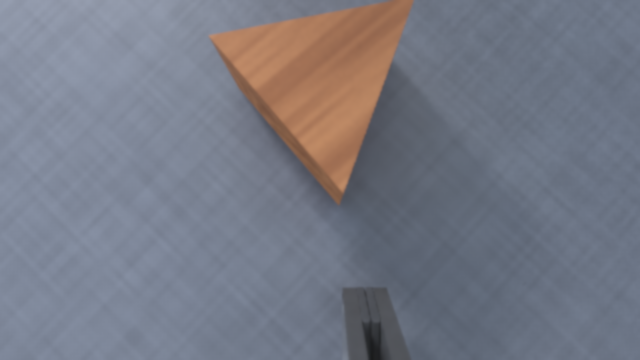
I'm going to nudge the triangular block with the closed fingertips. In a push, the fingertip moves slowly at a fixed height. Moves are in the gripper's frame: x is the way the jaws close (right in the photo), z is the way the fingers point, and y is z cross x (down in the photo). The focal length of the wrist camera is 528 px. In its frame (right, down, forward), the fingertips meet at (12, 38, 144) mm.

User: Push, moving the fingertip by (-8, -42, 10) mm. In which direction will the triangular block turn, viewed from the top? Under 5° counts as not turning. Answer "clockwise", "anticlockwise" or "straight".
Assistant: straight

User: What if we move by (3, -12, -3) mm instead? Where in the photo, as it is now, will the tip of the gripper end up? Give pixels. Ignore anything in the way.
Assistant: (375, 279)
